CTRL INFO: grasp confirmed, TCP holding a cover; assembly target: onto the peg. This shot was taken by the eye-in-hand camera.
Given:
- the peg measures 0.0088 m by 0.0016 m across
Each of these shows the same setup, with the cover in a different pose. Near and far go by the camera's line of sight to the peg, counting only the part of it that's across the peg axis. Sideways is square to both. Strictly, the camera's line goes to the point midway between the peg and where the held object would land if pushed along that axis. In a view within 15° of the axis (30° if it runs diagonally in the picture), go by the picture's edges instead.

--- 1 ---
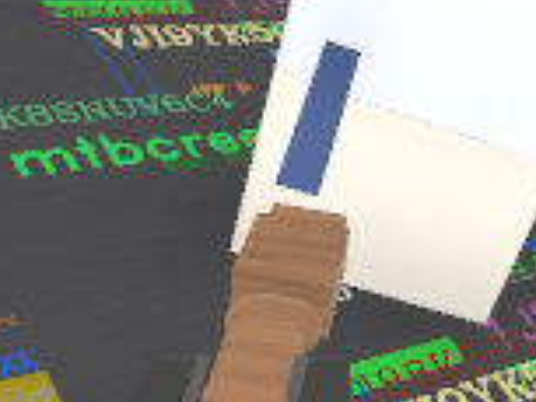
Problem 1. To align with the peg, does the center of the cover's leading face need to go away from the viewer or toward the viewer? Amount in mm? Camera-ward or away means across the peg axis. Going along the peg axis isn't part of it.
toward, 0.1 mm

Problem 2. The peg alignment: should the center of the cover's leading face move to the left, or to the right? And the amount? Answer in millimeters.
left, 4.2 mm

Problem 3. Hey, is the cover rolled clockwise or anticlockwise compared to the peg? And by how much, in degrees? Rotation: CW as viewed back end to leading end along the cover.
anticlockwise, 9 degrees
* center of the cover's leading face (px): (308, 223)

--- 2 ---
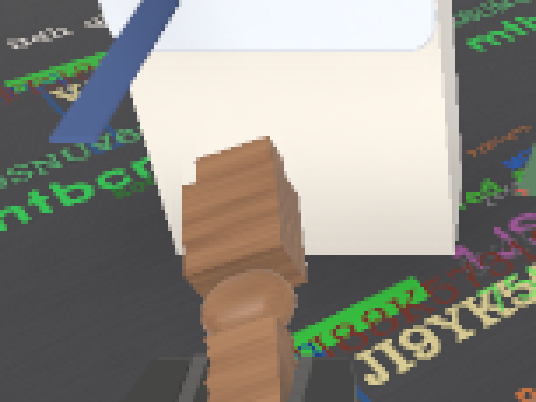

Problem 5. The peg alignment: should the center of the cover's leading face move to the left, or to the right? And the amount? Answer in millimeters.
left, 27.0 mm

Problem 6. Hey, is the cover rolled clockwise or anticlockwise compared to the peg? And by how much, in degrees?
anticlockwise, 14 degrees
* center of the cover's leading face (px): (239, 159)

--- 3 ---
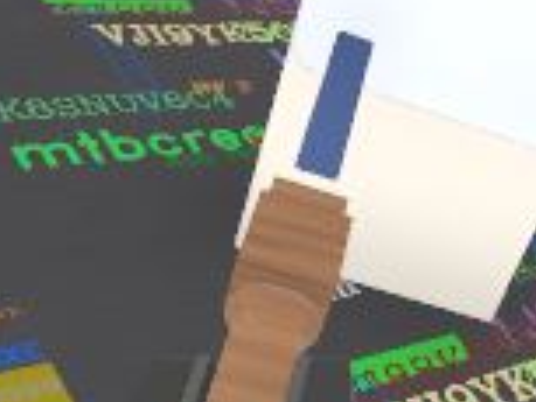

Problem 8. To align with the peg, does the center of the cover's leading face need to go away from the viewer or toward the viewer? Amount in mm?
toward, 0.2 mm

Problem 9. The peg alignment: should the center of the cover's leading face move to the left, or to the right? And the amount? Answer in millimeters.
0.0 mm

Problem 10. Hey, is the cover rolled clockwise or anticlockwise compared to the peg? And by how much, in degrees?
0 degrees
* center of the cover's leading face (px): (307, 200)

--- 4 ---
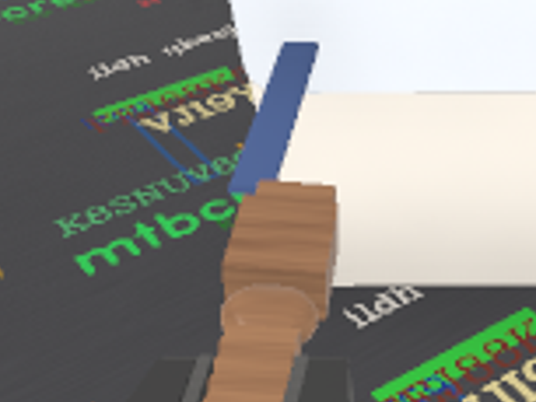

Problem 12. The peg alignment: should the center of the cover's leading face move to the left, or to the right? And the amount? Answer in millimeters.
left, 8.6 mm

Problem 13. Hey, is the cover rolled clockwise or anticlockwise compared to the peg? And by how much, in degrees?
clockwise, 8 degrees
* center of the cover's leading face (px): (297, 196)

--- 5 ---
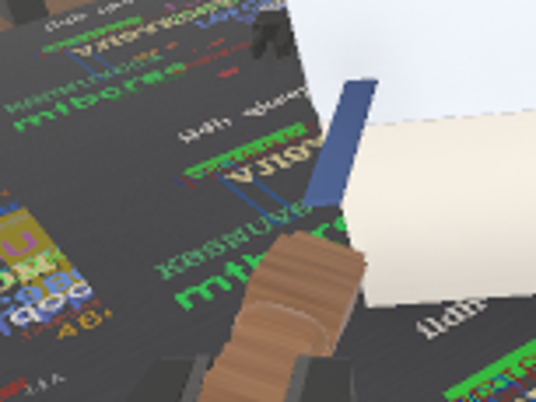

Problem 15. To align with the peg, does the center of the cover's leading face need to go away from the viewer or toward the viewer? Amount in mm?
away, 4.1 mm

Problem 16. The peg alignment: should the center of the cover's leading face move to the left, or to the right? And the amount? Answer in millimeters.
left, 4.1 mm

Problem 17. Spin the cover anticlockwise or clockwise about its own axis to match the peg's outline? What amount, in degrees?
anticlockwise, 26 degrees
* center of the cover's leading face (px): (326, 256)
